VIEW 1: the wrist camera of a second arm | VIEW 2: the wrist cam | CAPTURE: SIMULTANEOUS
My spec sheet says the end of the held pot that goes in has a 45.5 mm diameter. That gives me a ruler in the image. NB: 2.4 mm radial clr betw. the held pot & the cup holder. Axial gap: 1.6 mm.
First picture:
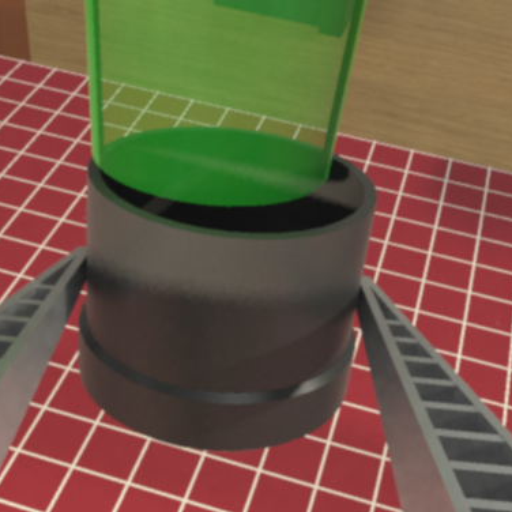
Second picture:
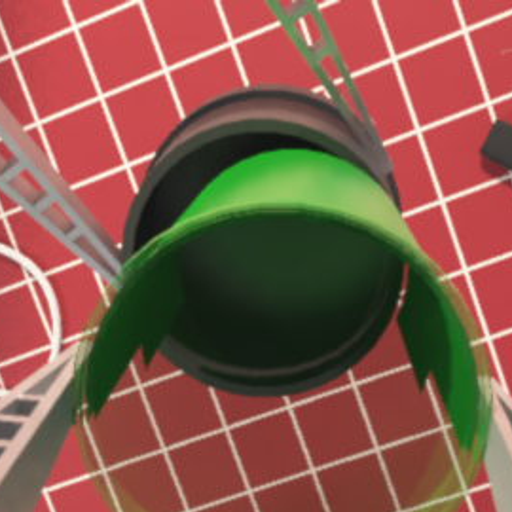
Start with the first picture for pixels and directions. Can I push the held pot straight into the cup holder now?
Not yet. Move the held pot 5 mm to the right and 4 mm nearer to the camera. Then push it straight in.
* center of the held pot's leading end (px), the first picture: (211, 157)
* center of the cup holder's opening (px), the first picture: (233, 175)
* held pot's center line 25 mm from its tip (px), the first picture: (223, 23)
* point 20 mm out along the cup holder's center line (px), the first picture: (244, 69)
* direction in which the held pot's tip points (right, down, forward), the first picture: [-0.10, 0.85, 0.52]
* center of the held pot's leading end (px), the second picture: (293, 270)
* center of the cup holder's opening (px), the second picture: (262, 264)
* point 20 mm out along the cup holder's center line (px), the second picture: (257, 293)
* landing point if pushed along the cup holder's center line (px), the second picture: (294, 268)
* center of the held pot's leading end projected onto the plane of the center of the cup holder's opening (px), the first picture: (210, 165)
